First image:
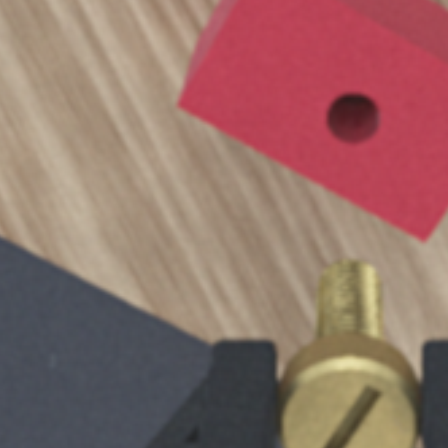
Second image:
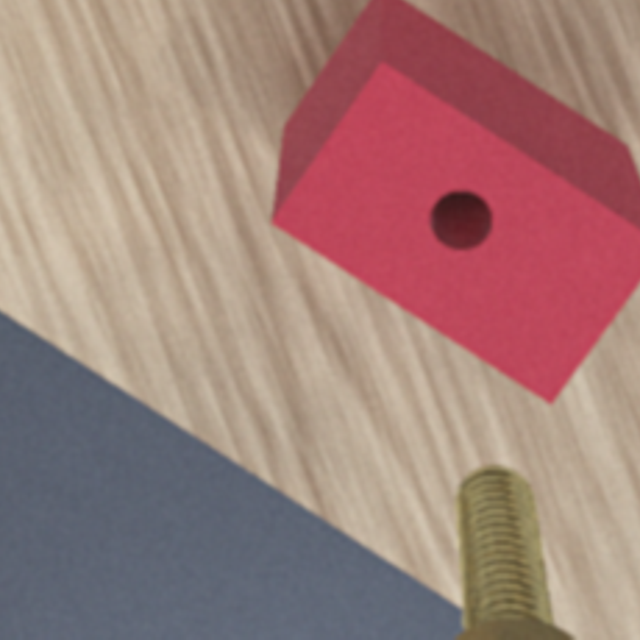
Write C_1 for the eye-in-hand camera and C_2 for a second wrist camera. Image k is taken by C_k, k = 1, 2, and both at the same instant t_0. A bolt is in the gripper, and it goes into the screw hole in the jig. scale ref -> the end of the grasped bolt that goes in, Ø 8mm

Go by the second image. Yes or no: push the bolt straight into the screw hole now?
Yes. It's lined up and straight, so slide it straight in.
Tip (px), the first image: (349, 286)
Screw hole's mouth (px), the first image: (353, 118)
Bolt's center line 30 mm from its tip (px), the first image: (349, 412)
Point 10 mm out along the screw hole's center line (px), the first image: (353, 141)
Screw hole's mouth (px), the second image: (461, 220)
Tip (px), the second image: (495, 500)
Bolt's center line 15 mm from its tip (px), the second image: (506, 606)
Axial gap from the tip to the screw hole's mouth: 59.3 mm
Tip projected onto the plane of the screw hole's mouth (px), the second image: (461, 221)
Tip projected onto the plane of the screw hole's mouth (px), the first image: (352, 117)
